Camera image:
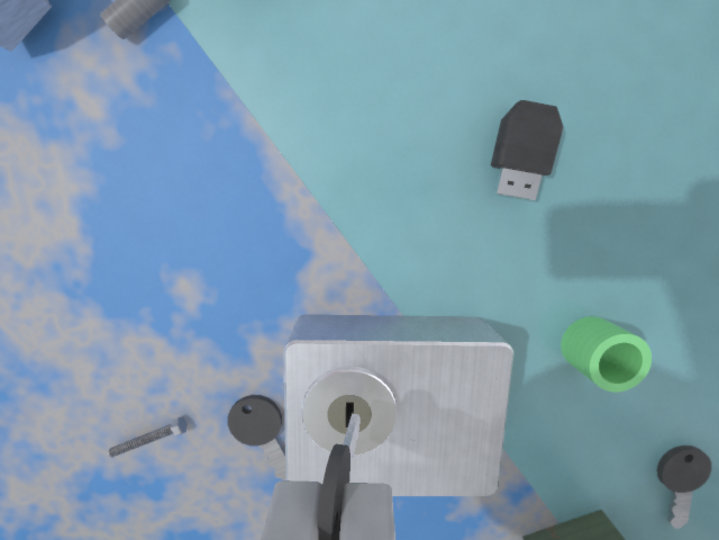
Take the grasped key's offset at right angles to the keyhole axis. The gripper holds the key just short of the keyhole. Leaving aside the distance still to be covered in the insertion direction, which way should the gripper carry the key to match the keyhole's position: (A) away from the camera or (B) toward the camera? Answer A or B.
A
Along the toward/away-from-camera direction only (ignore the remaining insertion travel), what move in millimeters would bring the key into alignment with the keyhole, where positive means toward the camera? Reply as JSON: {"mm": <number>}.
{"mm": -3.0}
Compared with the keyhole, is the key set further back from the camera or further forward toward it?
Further forward
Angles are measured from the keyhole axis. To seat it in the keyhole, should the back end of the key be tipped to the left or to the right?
right
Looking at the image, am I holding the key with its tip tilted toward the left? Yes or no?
No
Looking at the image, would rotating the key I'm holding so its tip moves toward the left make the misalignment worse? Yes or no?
No
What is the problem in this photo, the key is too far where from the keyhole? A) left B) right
B
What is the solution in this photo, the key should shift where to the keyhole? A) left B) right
A
